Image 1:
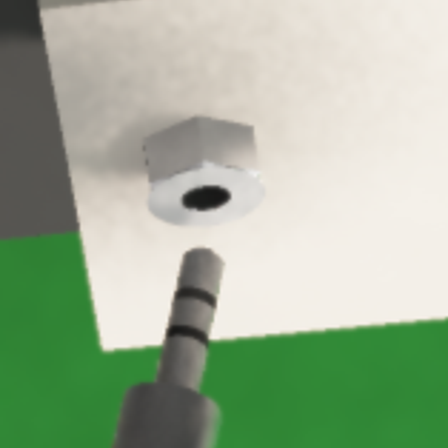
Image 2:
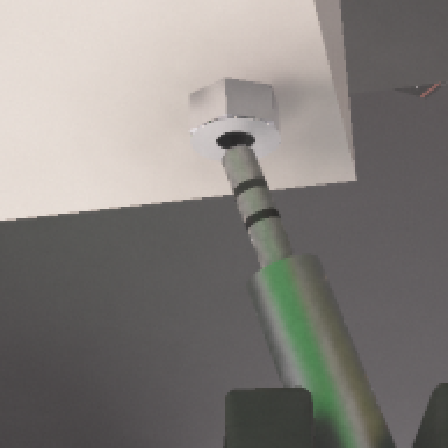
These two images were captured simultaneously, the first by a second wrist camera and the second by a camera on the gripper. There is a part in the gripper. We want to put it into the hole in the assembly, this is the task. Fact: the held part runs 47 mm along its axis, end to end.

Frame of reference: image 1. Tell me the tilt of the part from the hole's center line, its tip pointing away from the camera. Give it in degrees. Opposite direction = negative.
5

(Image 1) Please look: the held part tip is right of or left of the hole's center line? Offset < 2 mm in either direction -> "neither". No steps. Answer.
neither

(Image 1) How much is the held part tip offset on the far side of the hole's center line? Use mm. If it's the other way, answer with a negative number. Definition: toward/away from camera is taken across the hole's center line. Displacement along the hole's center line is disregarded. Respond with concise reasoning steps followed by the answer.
Image 1: tip at [204, 255], hole at [205, 197]
Image 2: tip at [235, 151], hole at [235, 140]
Let g be the gap along the axis, d the offset away from image 1's camera, and s the offset to the right in image 1
s ≈ -0.7 mm
In image 1 it looks 4.6 mm out along the axis: 0.87 g + 0.5 d = 4.6
In image 2 it looks 1.1 mm out along the axis: 0.87 g - 0.48 d + 0.1 s = 1.1
Solving: g = 3.3 mm, d = 3.5 mm
Answer: 3.5

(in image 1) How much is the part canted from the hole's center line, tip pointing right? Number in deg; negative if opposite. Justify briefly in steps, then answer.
Tip at [204, 255]
10 mm back along its center line: [181, 361]
If it were straight, that would be at [219, 367]
The difference has a component of 36.4 px left
At about 12.87 px/mm, that's 36.4 / 12.87 = 2.8 mm
Its back end leans asin(2.8 / 10) = 16° that way, so its tip points right
Answer: 16
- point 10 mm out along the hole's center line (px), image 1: [221, 308]
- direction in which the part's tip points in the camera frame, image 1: [0.27, -0.80, 0.54]
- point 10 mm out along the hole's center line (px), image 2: [238, 226]
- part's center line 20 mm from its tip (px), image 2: [305, 330]
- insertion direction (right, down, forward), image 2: [-0.02, -0.85, 0.53]
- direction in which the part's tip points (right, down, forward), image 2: [-0.32, -0.81, 0.49]
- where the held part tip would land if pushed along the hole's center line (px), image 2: [234, 123]
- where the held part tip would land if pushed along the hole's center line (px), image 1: [200, 220]

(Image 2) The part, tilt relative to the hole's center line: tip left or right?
left

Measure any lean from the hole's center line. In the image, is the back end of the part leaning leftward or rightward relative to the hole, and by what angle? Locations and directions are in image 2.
Rightward, 17°
